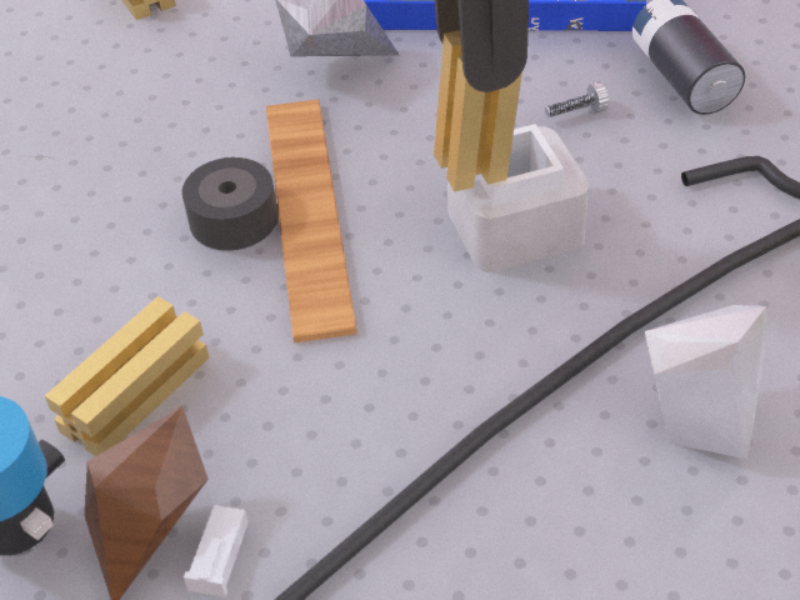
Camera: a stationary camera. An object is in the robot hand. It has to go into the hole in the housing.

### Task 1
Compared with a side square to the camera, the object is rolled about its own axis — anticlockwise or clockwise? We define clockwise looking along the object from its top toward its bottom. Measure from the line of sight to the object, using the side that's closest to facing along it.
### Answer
Anticlockwise

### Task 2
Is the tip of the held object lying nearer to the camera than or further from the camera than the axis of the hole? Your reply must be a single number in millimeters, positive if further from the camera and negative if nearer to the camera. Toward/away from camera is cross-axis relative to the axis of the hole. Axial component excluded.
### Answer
-8.3

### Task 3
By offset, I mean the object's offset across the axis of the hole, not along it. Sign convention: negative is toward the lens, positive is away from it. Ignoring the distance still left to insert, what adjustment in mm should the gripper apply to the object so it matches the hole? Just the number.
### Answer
8.3

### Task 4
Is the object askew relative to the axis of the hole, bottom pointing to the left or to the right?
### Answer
Left

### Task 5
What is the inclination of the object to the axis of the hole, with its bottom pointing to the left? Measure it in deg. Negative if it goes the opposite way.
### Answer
5
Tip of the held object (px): (469, 167)
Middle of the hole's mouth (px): (515, 155)
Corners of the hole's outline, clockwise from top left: (477, 144), (531, 130), (553, 165), (498, 180)
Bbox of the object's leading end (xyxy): [433, 144, 506, 192]
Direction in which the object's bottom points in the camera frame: [-0.04, 0.66, 0.75]
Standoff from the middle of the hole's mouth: 1.4 mm
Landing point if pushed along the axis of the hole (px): (470, 170)
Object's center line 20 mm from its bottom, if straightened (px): (469, 124)
